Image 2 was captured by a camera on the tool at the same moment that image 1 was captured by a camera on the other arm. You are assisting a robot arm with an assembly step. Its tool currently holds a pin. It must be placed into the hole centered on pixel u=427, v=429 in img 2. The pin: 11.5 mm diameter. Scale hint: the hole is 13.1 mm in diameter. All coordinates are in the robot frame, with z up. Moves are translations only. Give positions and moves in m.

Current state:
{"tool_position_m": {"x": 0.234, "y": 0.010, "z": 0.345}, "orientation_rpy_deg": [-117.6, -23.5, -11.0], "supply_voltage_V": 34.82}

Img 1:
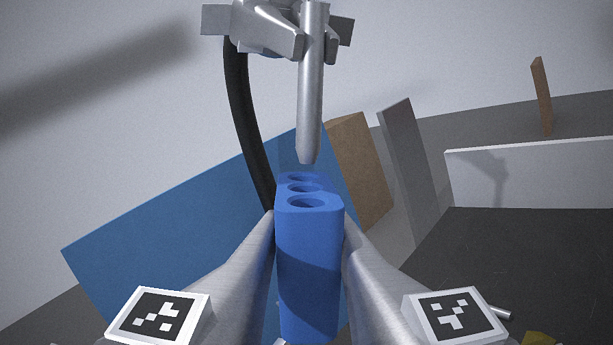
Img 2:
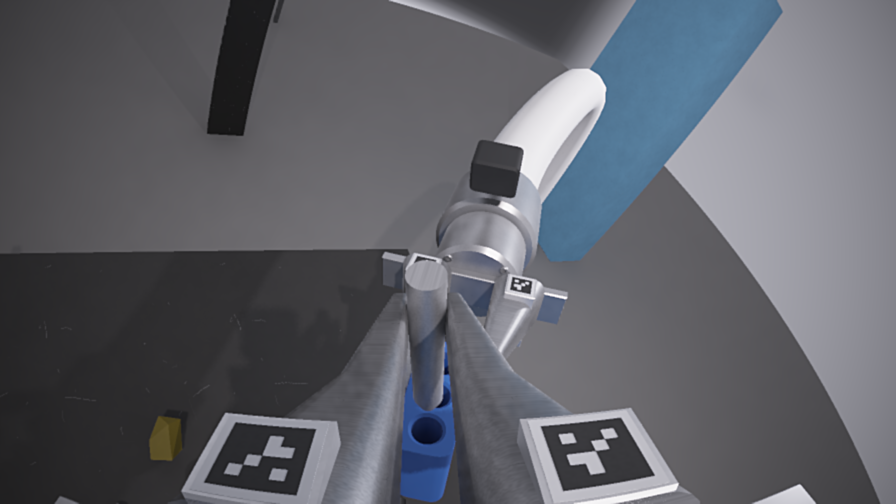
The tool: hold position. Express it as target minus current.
{"x": 0.000, "y": 0.000, "z": 0.000}
